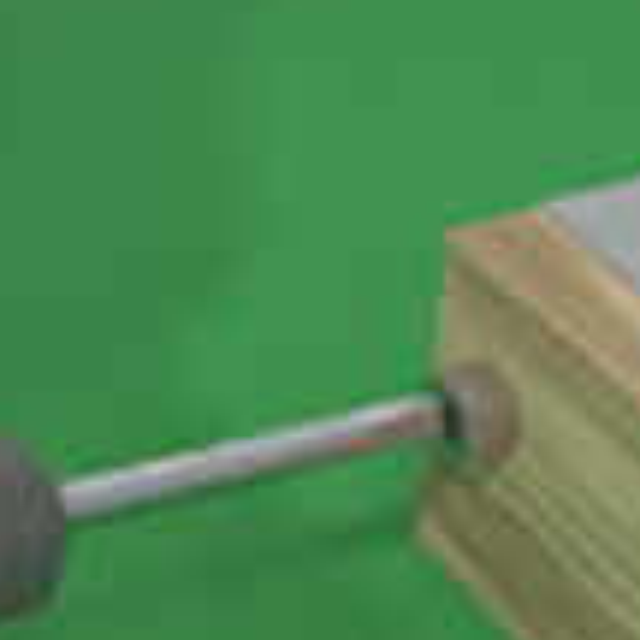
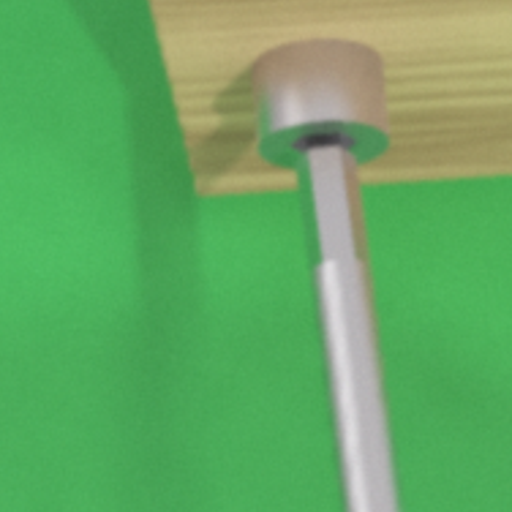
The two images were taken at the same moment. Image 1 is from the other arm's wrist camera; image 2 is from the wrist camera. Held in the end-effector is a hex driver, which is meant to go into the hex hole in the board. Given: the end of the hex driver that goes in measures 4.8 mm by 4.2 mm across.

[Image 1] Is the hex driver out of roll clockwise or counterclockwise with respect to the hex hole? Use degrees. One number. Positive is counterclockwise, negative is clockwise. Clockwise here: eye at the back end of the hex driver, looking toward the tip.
0
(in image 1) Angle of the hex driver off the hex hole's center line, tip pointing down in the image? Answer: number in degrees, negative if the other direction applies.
2
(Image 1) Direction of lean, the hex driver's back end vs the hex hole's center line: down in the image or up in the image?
up
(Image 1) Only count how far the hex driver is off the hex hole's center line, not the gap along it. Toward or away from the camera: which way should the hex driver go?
Away from the camera
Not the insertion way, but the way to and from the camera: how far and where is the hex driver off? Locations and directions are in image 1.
0.8 mm too close to the camera
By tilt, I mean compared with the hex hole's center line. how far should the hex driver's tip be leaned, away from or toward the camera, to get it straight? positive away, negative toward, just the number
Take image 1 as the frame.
-6°
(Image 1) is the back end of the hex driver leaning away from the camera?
no
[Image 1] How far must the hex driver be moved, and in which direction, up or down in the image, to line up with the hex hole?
0.9 mm down
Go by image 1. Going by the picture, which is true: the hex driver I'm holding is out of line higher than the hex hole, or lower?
higher
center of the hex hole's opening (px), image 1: [441, 422]
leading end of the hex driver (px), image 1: [432, 416]
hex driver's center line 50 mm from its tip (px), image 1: [22, 520]
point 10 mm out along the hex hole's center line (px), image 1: [363, 446]
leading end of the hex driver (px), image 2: [324, 157]
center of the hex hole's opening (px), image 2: [323, 146]
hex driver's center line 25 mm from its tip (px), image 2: [365, 452]
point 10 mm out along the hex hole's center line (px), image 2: [333, 266]
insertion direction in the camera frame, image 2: [-0.09, -0.98, 0.18]
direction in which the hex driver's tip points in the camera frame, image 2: [-0.14, -0.95, 0.27]
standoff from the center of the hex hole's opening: 0.0014 m
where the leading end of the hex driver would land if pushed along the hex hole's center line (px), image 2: [323, 140]
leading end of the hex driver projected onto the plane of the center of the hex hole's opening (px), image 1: [442, 413]
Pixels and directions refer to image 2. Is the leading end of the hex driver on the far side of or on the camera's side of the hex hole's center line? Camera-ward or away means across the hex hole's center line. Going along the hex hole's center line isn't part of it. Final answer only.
camera's side
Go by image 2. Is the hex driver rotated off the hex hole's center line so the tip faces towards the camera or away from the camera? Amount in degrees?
away, 6 deg
